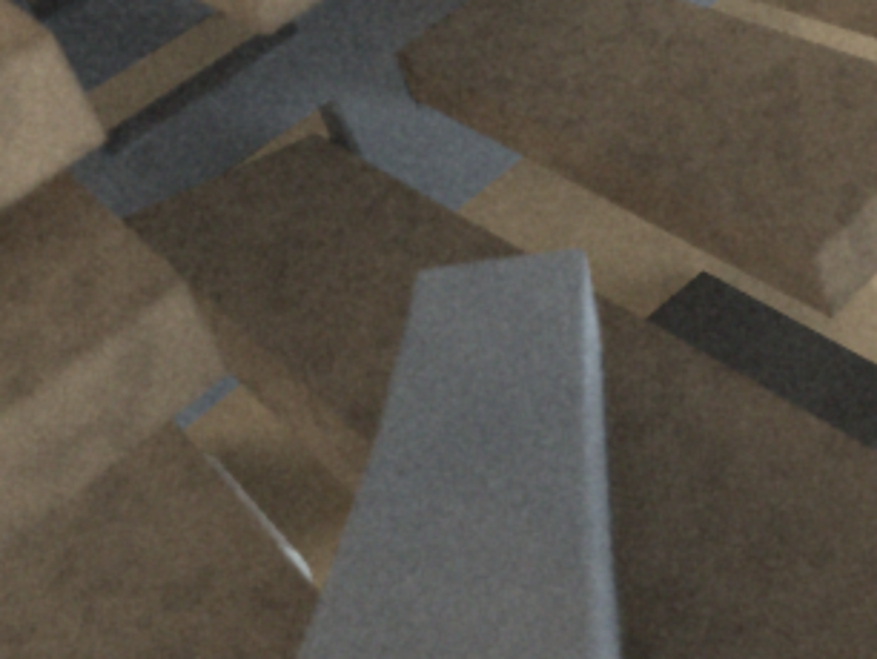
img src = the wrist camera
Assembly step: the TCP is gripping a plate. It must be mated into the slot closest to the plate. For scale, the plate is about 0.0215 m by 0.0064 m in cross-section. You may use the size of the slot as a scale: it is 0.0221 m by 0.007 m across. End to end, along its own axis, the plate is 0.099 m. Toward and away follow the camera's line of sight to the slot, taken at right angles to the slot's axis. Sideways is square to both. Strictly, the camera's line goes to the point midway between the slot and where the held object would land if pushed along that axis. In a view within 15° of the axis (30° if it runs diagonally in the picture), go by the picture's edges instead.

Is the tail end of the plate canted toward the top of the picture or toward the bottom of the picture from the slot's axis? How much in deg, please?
1° up
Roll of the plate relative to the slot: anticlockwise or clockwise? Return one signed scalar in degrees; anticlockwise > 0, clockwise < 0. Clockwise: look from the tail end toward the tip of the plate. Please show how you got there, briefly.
Across its tip, its midline runs from (125, 248) to (321, 159)
Matched to the slot, that would run from (133, 269) to (314, 139)
So it's rolled about 13° clockwise
Answer: -13
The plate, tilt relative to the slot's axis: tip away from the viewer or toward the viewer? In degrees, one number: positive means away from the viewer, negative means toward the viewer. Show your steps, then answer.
Tip at (227, 202)
50 mm back along its center line: (515, 414)
If it were straight, that would be at (521, 436)
The difference has a component of 17.1 px toward the viewer
At about 9.67 px/mm, that's 17.1 / 9.67 = 1.8 mm
Its tail end leans asin(1.8 / 50) = 2° that way, so its tip points away from the viewer
Answer: 2
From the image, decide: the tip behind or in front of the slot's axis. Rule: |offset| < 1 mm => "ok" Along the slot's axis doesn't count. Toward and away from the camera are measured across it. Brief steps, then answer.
Tip at (227, 202), slot at (257, 190)
Gap along the axis ≈ 0.3 mm
Pushed straight in, it lands at (226, 201)
Its miss has a component of 18.1 px toward the viewer
Scale that way ≈ 8.16 px/mm
Offset = 18.1 / 8.16 = 2.2 mm
Answer: In front
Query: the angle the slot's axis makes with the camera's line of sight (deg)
34
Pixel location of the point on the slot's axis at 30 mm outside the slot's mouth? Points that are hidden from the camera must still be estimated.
(413, 306)
